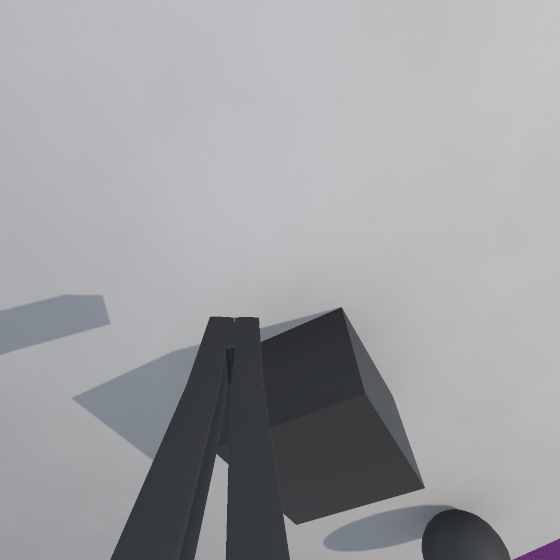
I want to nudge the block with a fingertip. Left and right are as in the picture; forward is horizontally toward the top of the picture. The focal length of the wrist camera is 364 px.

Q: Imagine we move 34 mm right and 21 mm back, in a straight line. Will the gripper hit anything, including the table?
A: Yes.
